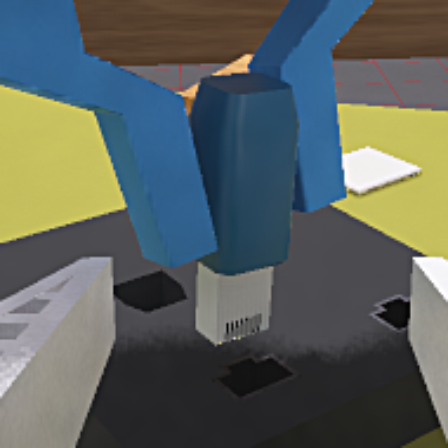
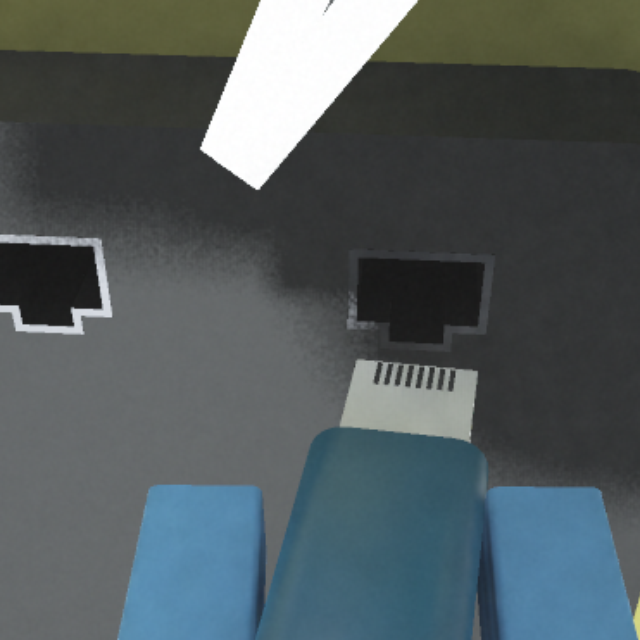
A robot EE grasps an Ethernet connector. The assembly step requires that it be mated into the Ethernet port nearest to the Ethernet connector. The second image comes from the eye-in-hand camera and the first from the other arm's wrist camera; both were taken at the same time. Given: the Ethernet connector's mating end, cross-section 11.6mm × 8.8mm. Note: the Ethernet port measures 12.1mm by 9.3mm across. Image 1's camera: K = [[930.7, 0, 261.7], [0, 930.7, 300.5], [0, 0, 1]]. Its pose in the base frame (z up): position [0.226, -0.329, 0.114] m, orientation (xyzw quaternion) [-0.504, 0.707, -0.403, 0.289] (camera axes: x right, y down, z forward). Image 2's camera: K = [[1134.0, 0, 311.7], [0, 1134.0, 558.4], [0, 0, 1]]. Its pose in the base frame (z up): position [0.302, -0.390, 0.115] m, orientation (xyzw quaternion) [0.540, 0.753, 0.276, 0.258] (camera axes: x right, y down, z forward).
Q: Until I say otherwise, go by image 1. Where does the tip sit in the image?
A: (232, 329)

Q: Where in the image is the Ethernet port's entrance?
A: (255, 377)

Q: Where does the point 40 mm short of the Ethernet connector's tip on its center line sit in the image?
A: (244, 116)

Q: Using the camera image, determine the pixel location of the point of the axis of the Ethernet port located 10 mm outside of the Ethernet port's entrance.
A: (255, 330)

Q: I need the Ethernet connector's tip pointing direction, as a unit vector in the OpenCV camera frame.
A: [-0.06, 0.88, 0.46]

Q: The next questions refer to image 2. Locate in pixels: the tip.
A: (415, 391)

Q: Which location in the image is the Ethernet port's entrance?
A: (419, 292)

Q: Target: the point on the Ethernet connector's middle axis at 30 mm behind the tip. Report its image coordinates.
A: (373, 613)

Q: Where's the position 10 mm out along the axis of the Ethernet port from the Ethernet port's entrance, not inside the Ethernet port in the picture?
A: (416, 350)

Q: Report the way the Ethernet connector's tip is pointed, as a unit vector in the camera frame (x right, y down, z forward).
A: [0.17, -0.69, 0.71]

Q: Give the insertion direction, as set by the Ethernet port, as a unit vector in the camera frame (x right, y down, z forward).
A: [0.09, -0.69, 0.72]

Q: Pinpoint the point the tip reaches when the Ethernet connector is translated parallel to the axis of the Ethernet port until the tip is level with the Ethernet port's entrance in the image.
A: (416, 354)

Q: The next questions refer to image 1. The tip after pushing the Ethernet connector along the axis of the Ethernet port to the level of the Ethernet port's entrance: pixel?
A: (232, 359)

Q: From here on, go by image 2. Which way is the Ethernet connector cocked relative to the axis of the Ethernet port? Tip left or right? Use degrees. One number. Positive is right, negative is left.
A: 5

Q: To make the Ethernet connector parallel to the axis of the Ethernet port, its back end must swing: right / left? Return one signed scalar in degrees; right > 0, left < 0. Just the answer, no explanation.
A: 5

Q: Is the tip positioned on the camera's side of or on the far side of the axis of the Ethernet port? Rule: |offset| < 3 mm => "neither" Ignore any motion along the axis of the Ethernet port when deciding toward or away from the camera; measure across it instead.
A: far side

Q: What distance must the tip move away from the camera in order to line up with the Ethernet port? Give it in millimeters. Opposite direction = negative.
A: -7.1
